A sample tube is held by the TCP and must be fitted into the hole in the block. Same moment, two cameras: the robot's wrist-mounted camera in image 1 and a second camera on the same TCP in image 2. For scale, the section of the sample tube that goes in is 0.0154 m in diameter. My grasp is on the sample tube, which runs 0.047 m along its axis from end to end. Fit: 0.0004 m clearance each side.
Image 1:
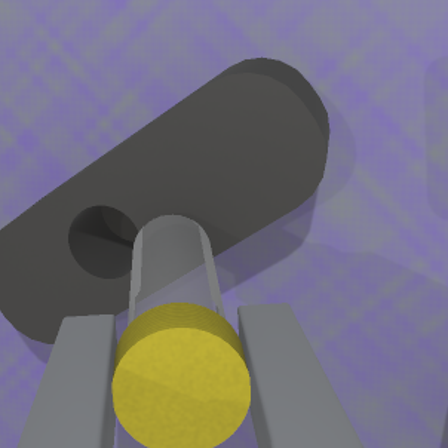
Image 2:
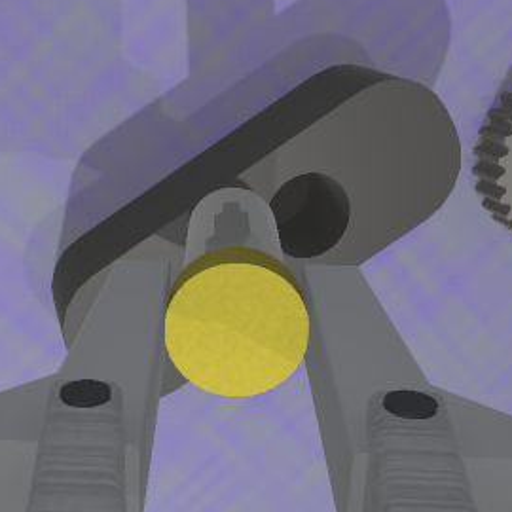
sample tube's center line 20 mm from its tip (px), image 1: (175, 297)
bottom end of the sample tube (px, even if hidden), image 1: (171, 249)
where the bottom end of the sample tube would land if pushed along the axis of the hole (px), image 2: (227, 223)
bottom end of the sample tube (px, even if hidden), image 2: (232, 228)
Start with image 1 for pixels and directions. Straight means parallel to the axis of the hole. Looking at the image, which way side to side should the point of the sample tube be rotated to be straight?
Right
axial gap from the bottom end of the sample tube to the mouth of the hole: 3.3 mm
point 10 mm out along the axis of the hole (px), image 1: (87, 262)
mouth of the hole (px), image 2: (308, 216)
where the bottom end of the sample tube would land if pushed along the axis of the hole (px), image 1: (175, 243)
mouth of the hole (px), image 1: (104, 242)
